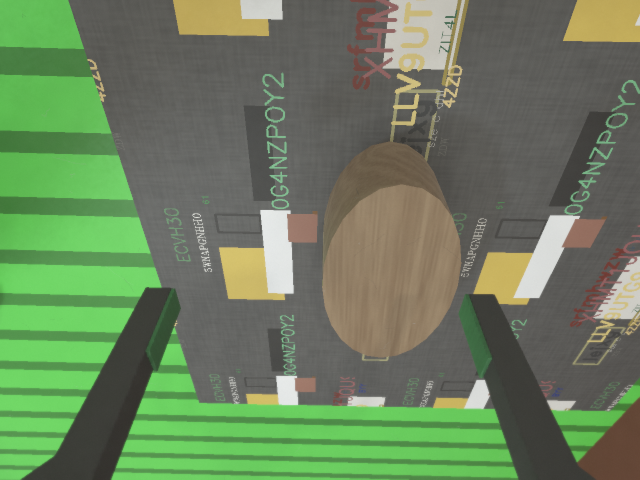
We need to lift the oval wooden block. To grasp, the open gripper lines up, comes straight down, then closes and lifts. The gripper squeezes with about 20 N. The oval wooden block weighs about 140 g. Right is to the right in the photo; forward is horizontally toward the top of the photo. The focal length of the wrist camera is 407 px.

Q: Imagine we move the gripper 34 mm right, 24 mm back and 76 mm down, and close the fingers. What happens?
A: It's held firmly, and lifts cleanly.

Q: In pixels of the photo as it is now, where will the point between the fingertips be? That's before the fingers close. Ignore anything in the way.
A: (387, 225)

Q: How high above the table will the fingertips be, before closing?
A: 11 mm

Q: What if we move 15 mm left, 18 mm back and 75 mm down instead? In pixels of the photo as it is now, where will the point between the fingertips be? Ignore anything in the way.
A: (292, 216)

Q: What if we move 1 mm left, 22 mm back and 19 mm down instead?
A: (317, 302)
